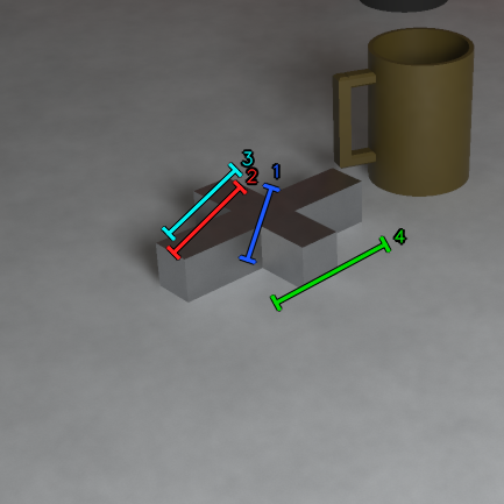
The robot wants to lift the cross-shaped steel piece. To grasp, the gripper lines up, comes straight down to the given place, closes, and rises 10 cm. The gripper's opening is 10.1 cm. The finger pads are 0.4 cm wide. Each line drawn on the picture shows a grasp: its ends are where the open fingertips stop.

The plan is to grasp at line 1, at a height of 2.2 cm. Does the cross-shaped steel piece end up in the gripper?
Yes
